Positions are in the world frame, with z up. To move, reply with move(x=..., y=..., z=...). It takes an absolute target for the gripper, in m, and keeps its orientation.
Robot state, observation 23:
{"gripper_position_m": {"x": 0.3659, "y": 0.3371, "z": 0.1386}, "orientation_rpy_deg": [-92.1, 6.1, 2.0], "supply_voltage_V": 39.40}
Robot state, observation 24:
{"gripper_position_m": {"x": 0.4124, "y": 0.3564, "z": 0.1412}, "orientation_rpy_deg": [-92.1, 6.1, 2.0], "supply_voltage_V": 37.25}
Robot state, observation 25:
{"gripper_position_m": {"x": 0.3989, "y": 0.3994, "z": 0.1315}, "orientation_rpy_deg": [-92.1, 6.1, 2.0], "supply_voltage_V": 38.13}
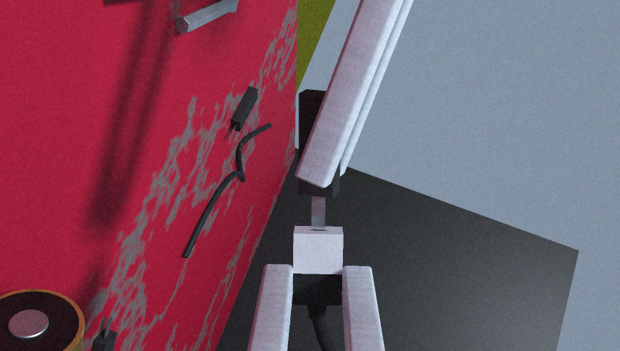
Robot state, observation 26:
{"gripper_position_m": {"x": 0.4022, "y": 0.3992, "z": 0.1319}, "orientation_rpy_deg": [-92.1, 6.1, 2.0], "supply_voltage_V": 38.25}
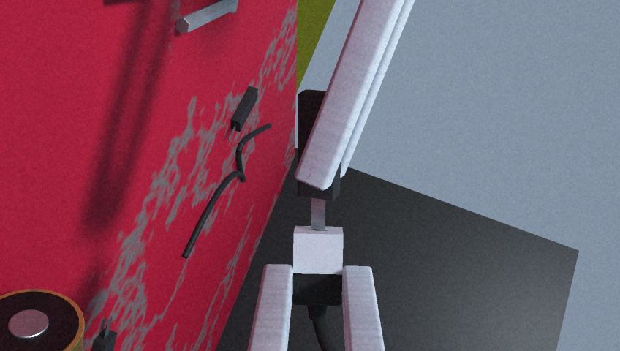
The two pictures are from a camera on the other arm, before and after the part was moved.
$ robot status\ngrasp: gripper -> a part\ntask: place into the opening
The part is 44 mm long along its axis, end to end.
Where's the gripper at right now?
{"x": 0.4022, "y": 0.3992, "z": 0.1319}
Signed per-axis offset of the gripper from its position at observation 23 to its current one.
{"x": 0.0363, "y": 0.0621, "z": -0.0067}
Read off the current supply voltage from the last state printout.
38.25 V
